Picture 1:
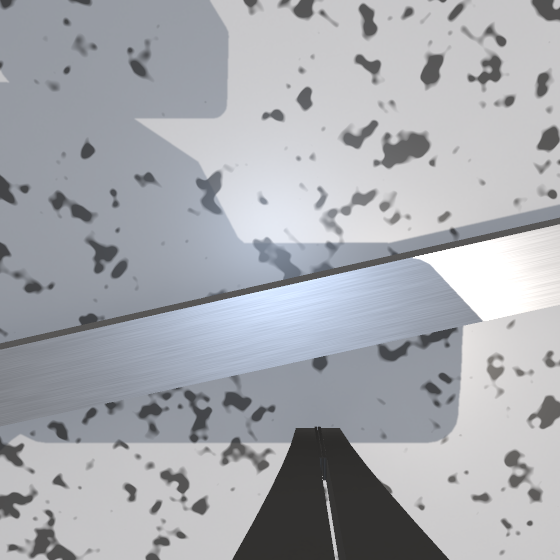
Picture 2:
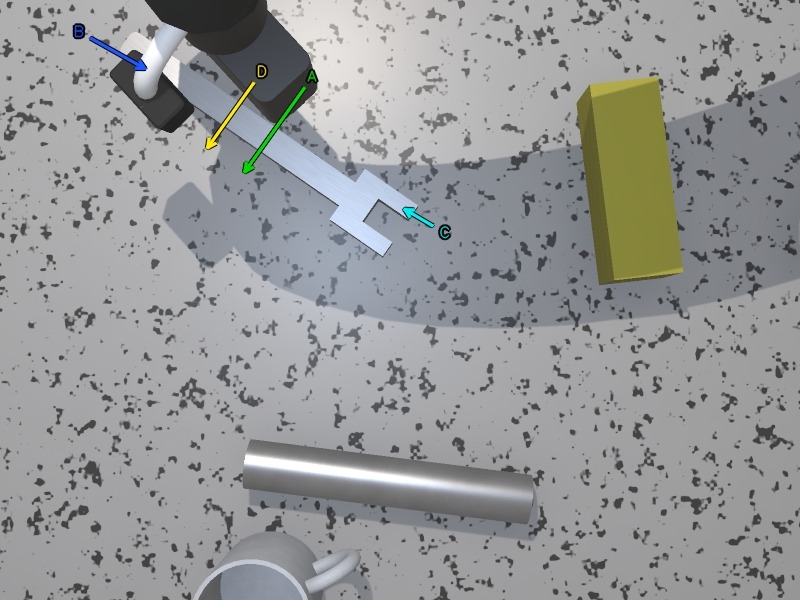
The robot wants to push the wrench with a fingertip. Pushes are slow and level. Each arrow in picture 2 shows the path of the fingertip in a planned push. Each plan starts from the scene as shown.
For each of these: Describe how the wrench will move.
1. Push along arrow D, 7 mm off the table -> It slides, and turns counterclockwise by about 20° (seen from above).
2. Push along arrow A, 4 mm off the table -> It slides, and turns counterclockwise by about 15° (seen from above).
